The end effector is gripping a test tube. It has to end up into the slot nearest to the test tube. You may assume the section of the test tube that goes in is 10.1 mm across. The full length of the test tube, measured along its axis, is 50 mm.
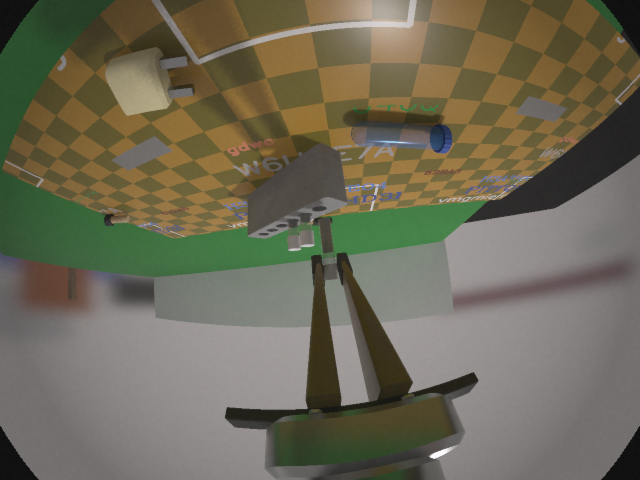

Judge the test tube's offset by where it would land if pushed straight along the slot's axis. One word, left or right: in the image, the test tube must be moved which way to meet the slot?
left
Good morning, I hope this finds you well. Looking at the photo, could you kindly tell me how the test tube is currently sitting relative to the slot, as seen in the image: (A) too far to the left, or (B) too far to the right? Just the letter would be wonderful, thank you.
B
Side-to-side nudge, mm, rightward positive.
-3.3 mm
